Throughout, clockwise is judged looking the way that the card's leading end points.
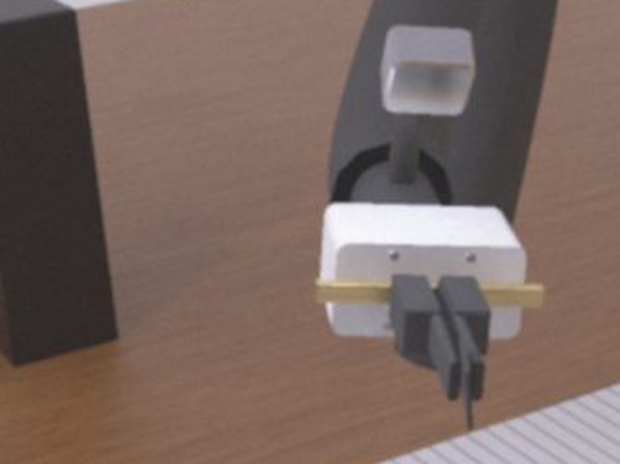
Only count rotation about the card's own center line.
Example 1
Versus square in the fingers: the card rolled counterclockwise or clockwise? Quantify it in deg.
7.4° clockwise
